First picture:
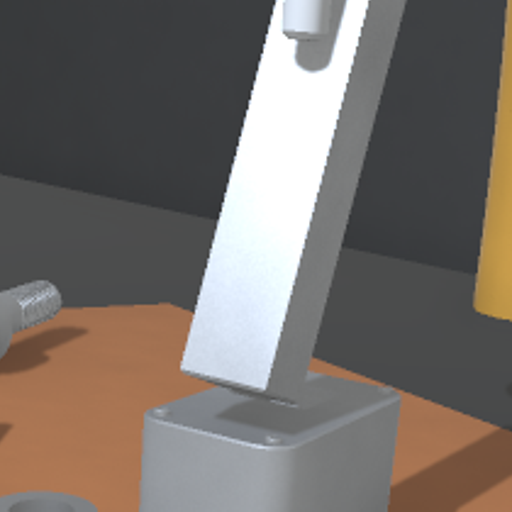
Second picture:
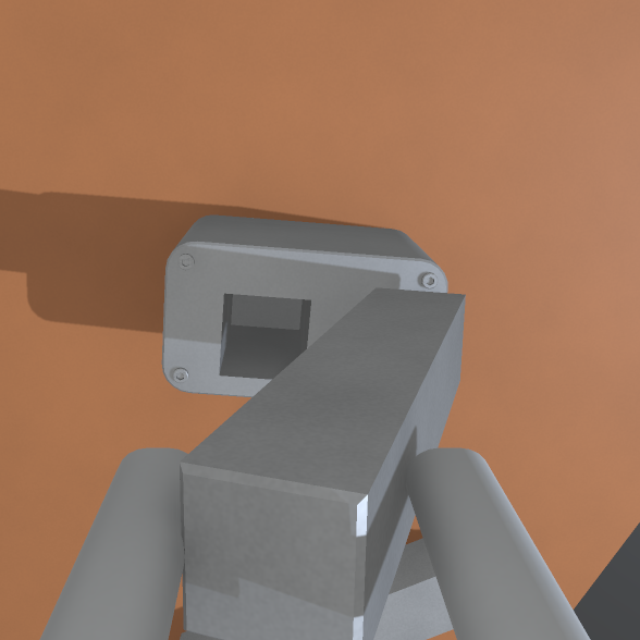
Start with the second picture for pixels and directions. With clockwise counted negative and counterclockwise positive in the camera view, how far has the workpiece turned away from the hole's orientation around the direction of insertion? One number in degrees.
+5°
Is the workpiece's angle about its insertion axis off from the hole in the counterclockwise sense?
Yes.
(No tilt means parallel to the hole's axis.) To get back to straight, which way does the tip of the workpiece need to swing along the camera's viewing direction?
Toward the camera
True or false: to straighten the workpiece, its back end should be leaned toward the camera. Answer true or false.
false
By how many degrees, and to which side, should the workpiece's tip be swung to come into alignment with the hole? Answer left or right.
18 degrees, left
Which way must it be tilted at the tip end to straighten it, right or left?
left
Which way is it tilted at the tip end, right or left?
right
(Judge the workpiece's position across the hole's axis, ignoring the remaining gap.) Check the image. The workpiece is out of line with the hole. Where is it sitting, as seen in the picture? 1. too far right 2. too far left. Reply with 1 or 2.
1
